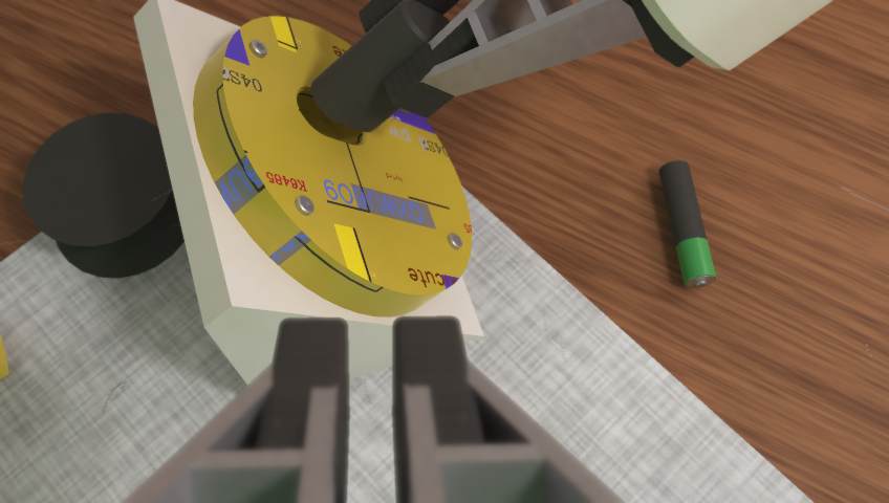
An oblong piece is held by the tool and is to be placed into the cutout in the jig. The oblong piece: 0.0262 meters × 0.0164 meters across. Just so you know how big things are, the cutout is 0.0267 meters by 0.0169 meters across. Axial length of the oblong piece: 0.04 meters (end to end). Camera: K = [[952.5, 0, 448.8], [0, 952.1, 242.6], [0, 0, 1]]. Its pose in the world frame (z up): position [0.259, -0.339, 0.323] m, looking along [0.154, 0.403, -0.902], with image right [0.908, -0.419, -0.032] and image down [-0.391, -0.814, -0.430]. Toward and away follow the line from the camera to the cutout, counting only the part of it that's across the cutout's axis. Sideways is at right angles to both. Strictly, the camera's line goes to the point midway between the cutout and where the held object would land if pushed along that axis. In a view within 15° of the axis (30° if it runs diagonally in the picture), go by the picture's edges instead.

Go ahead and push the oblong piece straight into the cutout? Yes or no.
Yes. It's lined up and straight, so push it straight in.
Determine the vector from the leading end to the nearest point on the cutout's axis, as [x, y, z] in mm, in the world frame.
[0.1, 0.0, -0.1]
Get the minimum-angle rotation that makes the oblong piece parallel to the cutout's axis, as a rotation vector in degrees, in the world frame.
[0, 0, 0]
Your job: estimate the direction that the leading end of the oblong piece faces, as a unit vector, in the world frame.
[-0.77, 0.09, -0.63]
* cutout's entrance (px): (332, 116)
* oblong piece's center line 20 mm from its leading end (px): (387, 68)
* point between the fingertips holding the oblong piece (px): (392, 65)
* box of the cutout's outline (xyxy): [298, 88, 364, 143]
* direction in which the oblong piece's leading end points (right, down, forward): [-0.72, 0.50, 0.49]
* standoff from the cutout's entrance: 4.4 mm
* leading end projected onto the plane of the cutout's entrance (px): (332, 116)
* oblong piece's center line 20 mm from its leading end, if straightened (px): (386, 68)
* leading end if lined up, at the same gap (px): (342, 108)
